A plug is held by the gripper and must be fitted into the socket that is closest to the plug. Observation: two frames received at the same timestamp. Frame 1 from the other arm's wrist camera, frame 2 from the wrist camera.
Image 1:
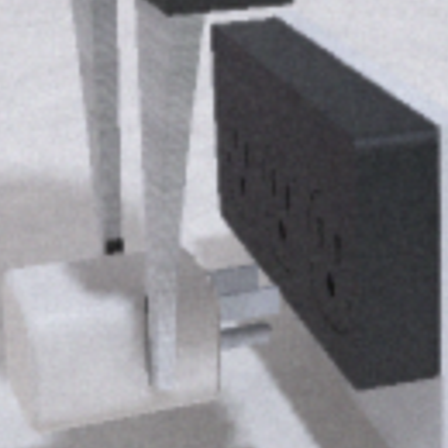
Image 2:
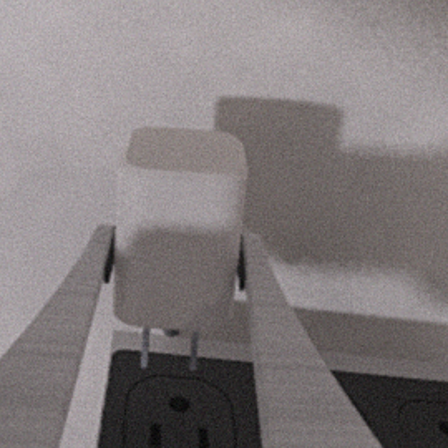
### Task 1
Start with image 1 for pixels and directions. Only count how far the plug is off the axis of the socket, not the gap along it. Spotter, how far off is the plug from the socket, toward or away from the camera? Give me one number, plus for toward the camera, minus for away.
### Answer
+2 mm

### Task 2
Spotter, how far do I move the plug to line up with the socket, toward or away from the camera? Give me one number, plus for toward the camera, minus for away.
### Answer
-2 mm

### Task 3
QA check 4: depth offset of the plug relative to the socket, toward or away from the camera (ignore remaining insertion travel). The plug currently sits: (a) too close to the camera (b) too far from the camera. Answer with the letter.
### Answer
a

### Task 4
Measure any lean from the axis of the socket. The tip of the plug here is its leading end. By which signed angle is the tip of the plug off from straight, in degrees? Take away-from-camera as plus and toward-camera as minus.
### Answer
+5.0°

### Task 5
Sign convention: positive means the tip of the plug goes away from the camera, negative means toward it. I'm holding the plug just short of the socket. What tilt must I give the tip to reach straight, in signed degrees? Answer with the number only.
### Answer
-5.0

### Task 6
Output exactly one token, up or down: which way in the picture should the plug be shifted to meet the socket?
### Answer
up

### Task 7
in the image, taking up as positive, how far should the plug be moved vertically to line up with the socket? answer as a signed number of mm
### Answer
+8 mm

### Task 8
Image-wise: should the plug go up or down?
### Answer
Up
